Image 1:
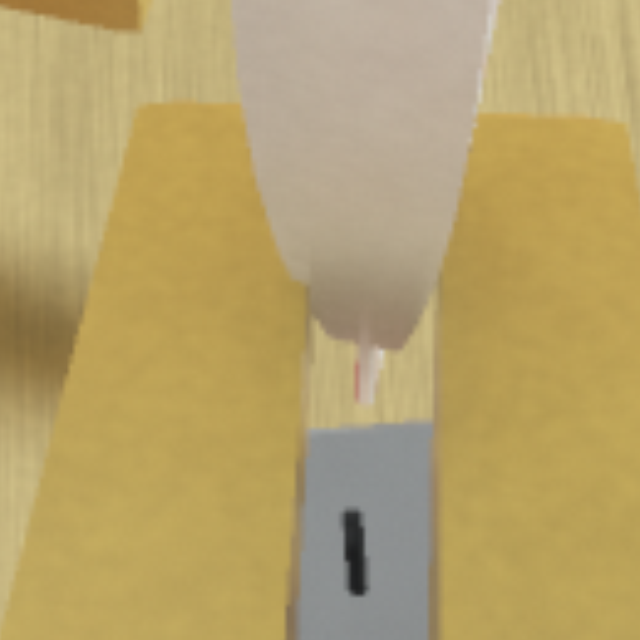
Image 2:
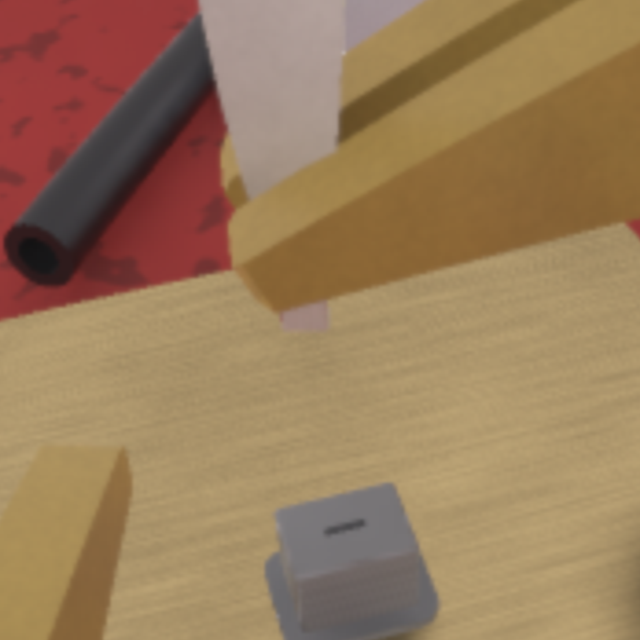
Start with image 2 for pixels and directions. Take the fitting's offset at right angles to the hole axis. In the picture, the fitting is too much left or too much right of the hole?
Too much left
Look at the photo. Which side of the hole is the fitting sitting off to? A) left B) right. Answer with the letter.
A
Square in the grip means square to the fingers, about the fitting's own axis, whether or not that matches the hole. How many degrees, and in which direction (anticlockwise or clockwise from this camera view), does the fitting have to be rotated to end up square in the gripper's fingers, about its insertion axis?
10°, anticlockwise
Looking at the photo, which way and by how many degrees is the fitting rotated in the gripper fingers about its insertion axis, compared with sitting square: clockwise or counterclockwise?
clockwise, 10°
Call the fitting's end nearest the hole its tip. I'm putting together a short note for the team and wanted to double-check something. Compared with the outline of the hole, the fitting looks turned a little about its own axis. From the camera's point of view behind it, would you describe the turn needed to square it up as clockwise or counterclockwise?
Counterclockwise
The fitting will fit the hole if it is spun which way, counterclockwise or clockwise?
counterclockwise
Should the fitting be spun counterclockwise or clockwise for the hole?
Counterclockwise
